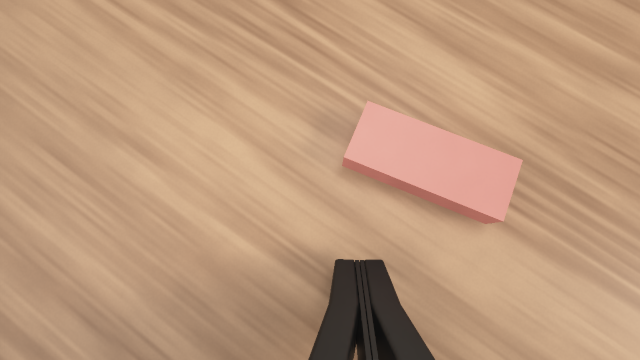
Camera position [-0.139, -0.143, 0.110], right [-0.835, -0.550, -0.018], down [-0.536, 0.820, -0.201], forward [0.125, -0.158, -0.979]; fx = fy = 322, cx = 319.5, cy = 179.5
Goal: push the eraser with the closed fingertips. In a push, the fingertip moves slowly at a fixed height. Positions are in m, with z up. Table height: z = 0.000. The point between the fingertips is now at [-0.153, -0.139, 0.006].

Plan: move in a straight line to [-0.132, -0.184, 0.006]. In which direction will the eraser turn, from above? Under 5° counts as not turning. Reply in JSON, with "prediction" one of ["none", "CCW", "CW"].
{"prediction": "CW"}

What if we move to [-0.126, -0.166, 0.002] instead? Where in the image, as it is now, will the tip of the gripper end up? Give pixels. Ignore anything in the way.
[331, 167]

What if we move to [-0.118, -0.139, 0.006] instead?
[265, 218]
